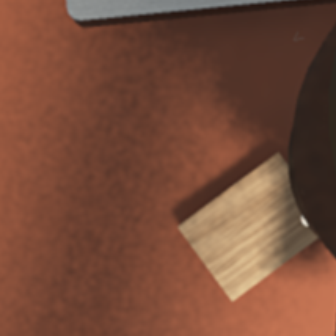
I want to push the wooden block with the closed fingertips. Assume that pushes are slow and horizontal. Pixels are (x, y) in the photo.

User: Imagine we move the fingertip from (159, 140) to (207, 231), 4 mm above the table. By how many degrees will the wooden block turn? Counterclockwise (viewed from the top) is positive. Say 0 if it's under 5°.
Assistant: 31
